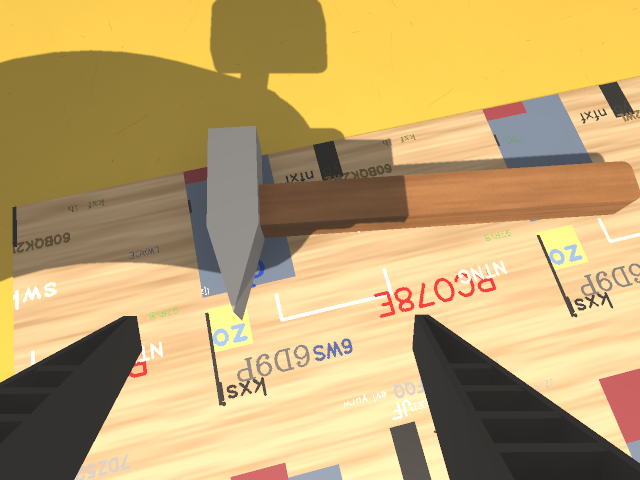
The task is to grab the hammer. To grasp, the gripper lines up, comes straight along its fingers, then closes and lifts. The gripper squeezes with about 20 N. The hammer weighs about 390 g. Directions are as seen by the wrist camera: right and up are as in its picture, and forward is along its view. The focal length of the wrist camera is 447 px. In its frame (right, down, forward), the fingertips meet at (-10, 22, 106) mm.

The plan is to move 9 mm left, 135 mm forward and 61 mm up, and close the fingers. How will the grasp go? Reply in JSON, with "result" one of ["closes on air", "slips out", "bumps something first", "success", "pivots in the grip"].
{"result": "bumps something first"}
